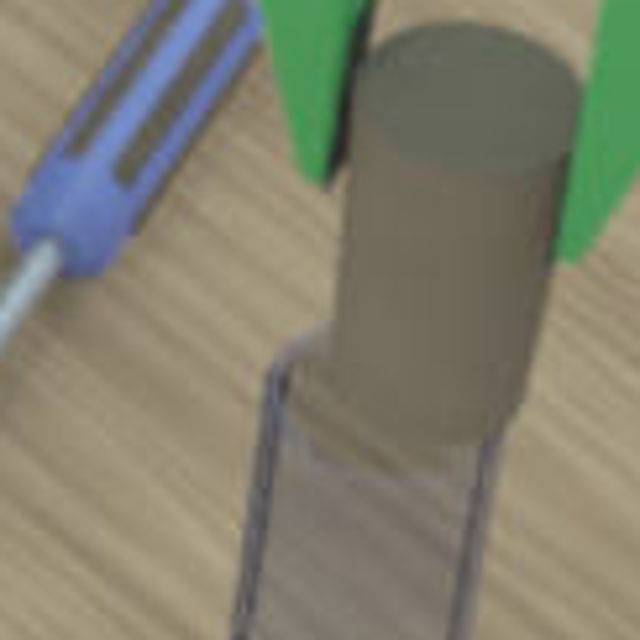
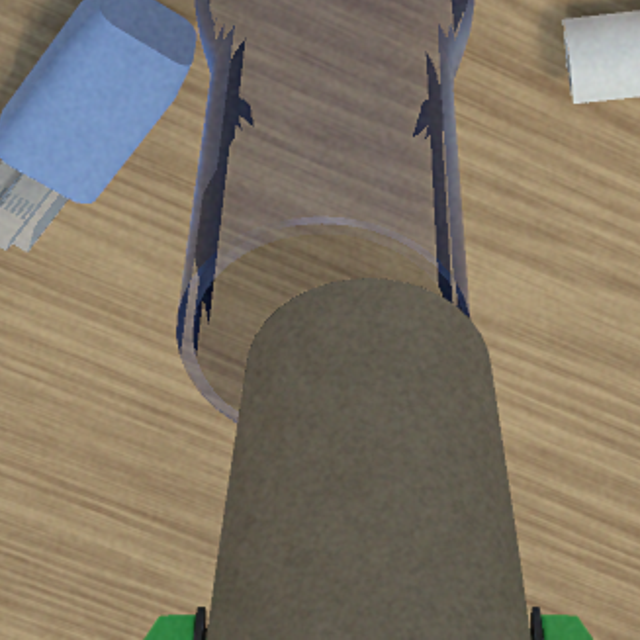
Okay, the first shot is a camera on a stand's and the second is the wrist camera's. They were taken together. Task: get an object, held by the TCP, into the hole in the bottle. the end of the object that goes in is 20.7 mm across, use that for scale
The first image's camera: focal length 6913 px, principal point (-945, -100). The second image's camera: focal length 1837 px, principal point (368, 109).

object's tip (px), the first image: (426, 377)
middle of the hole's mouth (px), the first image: (386, 399)
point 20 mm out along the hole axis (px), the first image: (410, 249)
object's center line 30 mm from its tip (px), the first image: (464, 148)
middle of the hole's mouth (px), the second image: (323, 339)
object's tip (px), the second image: (368, 375)
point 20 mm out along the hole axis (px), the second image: (318, 520)
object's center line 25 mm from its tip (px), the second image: (368, 623)
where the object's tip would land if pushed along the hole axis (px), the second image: (368, 339)
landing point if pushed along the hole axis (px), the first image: (421, 410)
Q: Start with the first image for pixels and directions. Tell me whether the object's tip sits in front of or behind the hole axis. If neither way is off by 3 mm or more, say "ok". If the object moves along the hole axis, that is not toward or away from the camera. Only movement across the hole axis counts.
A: ok
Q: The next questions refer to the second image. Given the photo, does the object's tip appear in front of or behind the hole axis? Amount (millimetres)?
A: in front, 0.1 mm
